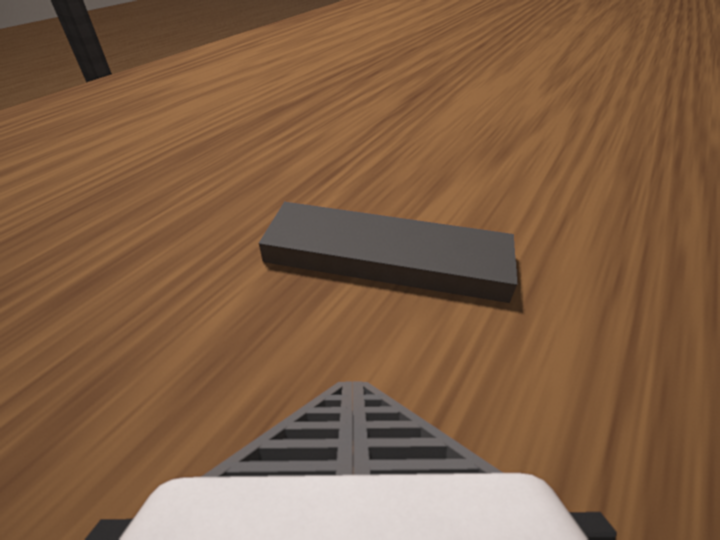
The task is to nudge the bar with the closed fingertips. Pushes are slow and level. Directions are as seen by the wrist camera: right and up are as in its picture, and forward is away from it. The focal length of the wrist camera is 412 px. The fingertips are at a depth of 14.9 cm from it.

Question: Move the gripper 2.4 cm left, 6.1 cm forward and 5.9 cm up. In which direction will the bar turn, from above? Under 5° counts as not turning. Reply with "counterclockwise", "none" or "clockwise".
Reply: clockwise

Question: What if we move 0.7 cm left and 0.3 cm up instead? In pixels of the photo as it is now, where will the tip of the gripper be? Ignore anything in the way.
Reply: [333, 381]

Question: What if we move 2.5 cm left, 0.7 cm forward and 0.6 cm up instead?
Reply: [287, 366]
